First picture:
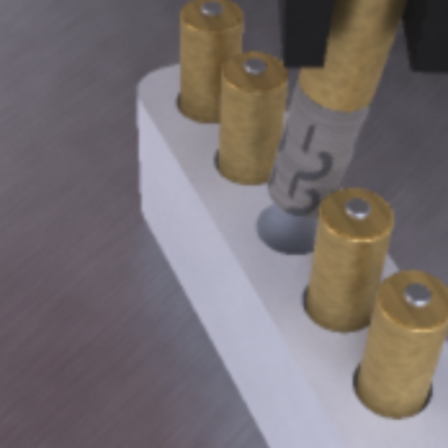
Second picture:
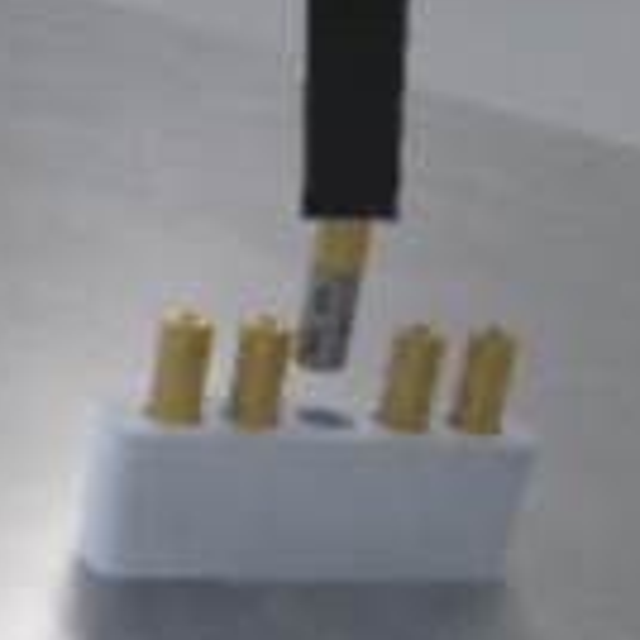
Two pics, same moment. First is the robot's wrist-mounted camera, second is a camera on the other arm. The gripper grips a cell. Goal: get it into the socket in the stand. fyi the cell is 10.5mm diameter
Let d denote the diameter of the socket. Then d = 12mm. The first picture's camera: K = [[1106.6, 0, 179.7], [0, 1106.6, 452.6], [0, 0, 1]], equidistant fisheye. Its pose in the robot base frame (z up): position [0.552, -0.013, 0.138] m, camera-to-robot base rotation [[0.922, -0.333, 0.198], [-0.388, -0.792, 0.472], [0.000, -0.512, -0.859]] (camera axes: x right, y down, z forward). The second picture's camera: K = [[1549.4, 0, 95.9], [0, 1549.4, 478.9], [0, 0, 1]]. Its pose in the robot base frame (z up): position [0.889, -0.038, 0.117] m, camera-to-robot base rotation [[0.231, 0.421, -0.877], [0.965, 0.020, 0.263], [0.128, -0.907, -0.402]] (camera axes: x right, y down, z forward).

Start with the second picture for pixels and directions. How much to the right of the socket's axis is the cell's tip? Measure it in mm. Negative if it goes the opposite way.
-4
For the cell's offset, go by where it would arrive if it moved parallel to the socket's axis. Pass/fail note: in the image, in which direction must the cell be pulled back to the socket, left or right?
Right
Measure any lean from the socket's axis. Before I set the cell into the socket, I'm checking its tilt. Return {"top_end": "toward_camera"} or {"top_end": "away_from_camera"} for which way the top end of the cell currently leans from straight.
{"top_end": "toward_camera"}
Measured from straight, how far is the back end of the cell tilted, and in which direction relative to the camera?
8°, toward the camera
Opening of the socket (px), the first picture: (293, 227)
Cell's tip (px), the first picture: (301, 194)
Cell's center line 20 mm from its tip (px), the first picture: (332, 96)
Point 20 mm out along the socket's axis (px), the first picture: (303, 136)
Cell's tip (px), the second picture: (319, 362)
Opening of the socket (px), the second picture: (327, 419)
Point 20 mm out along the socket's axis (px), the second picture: (345, 326)
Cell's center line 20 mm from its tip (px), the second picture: (336, 271)
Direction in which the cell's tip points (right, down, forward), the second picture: [-0.09, 0.85, 0.52]
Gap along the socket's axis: 12 mm
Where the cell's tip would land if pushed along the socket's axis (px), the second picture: (308, 415)
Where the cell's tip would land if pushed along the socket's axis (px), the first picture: (294, 245)
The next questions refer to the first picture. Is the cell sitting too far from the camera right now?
No
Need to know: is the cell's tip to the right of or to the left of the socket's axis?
Right
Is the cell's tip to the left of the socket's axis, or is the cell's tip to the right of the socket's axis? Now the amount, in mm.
1 mm right
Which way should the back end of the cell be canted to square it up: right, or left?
It should be canted left.
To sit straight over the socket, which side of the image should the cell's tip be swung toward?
Right
